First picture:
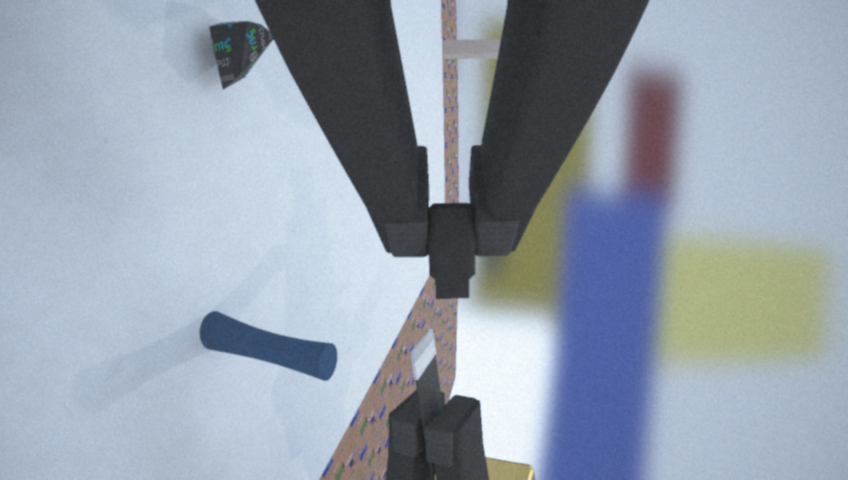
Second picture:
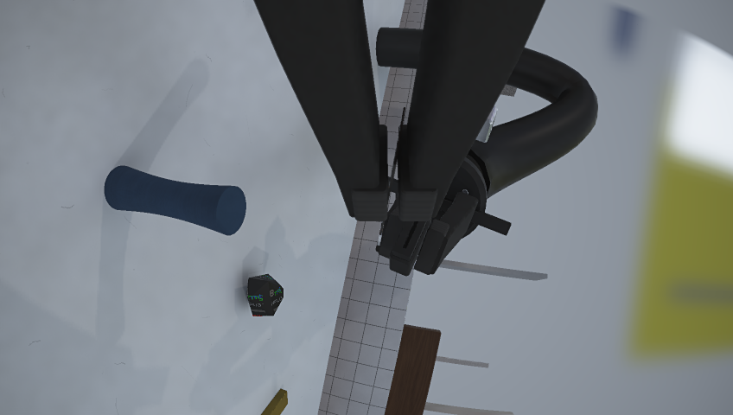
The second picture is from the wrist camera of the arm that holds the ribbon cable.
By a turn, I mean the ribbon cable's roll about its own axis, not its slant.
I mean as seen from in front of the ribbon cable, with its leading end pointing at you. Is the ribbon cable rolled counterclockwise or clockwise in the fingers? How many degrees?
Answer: 9° counterclockwise
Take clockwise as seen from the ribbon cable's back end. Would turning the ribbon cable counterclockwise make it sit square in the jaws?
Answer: Yes
